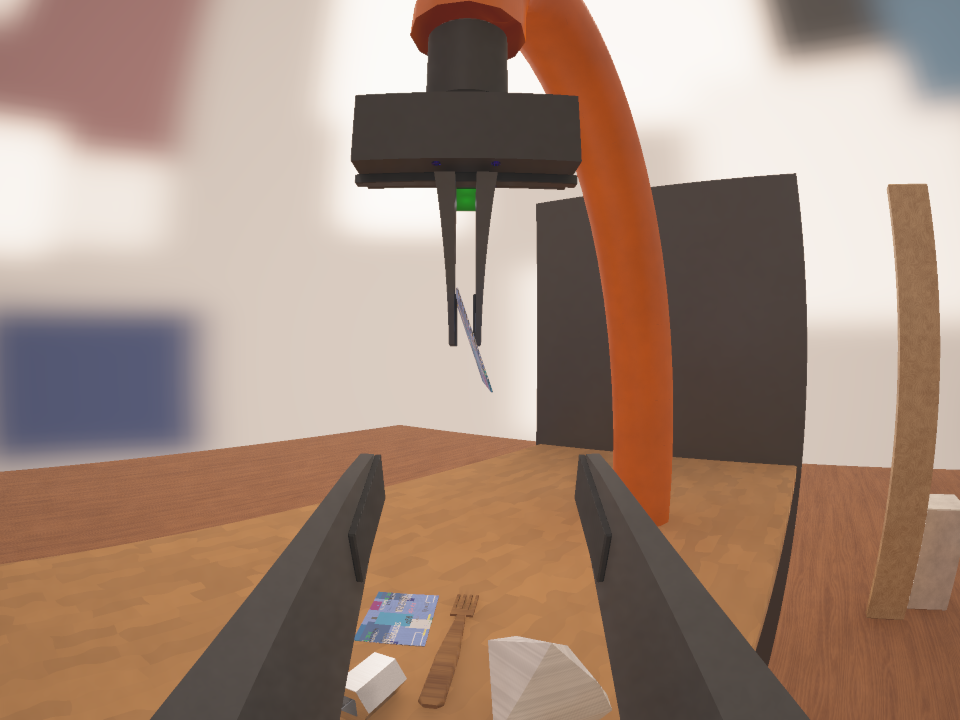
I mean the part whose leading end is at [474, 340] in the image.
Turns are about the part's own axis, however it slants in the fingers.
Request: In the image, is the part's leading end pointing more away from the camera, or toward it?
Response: toward
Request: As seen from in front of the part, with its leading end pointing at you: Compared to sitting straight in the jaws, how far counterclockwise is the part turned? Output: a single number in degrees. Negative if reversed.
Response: +19
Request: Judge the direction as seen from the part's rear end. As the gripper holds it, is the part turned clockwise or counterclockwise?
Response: clockwise
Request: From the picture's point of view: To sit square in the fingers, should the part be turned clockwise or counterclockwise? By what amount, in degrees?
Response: clockwise, 19°
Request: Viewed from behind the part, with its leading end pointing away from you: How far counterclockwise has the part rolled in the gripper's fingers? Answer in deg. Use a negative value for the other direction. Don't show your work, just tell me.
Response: -19
